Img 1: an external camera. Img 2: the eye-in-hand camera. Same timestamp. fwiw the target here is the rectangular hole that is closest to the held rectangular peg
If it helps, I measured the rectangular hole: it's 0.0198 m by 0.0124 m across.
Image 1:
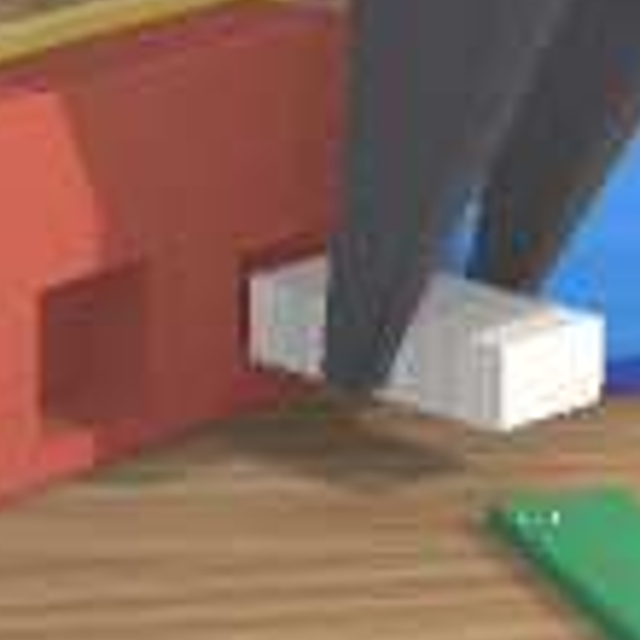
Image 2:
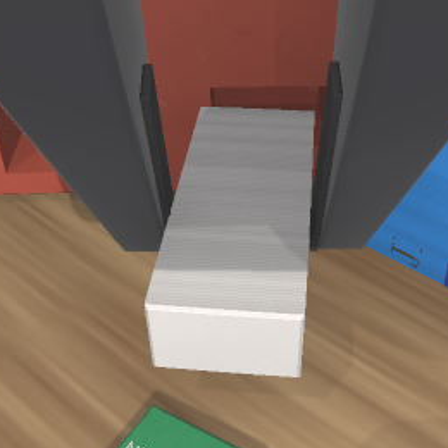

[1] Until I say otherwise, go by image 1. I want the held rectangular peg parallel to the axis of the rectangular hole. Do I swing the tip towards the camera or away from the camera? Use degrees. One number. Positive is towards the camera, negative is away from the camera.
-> 6.5

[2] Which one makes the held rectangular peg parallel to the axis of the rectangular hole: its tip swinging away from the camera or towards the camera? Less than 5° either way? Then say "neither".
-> towards

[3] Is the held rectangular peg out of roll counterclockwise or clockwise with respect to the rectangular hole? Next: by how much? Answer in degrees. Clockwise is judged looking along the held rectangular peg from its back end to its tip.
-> 0.3° clockwise

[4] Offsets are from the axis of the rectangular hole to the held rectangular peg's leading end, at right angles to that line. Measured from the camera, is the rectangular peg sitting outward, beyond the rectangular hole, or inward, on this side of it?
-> Inward

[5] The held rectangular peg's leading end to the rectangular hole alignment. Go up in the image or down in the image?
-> up

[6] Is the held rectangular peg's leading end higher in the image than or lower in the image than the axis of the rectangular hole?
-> lower
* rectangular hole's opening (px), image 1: (287, 283)
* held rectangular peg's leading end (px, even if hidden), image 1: (298, 302)
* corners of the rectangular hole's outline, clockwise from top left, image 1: (239, 255), (334, 223), (333, 310), (239, 344)
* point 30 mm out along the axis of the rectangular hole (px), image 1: (463, 330)
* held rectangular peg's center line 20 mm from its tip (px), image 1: (404, 332)
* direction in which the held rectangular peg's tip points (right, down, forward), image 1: [-0.71, -0.26, 0.66]
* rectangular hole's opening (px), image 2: (269, 117)
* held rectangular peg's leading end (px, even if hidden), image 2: (257, 136)
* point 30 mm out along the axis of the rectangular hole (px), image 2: (277, 234)
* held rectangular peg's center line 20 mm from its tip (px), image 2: (246, 208)
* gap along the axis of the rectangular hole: 3.7 mm
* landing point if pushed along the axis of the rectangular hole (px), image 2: (257, 124)
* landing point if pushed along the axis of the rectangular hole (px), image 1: (277, 296)

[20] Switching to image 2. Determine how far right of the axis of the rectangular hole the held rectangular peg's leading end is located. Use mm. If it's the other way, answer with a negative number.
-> -2.2

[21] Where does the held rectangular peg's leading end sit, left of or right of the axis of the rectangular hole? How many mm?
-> 2.2 mm left

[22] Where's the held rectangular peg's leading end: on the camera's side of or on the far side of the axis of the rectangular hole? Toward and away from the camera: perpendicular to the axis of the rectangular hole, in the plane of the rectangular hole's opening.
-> far side

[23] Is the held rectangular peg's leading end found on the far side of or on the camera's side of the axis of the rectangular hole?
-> far side
